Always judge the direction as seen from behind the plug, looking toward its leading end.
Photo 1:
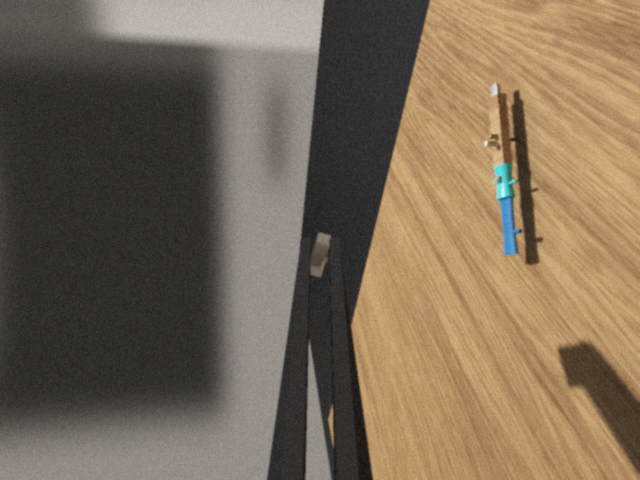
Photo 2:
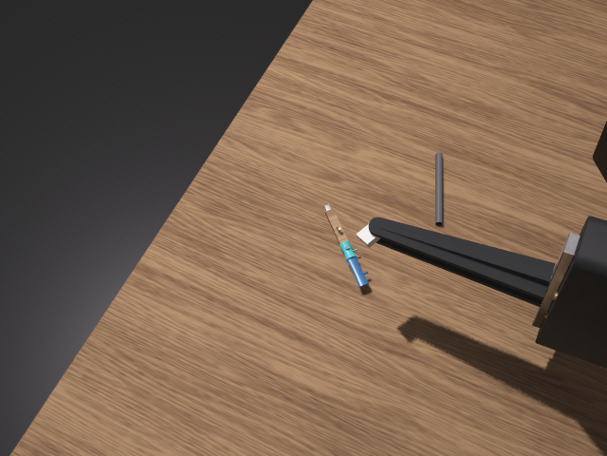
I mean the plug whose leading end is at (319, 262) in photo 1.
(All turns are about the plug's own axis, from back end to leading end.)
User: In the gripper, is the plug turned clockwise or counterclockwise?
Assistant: clockwise
